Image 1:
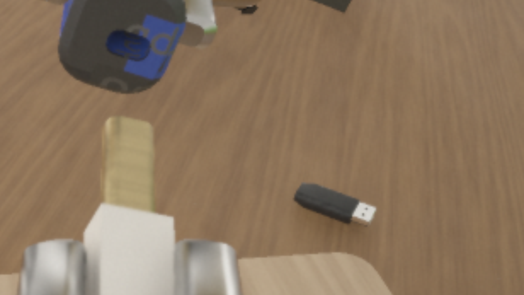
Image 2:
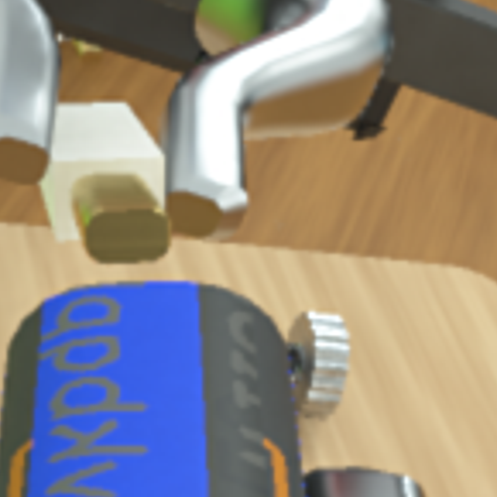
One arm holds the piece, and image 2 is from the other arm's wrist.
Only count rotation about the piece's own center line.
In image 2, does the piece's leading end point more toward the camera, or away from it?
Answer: Toward
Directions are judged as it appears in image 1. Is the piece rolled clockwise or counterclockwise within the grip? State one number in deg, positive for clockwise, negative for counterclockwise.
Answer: +20
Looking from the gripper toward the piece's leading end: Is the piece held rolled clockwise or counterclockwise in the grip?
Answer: Clockwise
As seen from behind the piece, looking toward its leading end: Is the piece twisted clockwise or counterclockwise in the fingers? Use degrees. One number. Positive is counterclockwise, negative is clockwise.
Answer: -20
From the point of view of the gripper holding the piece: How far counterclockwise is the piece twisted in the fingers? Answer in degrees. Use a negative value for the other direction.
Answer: -20
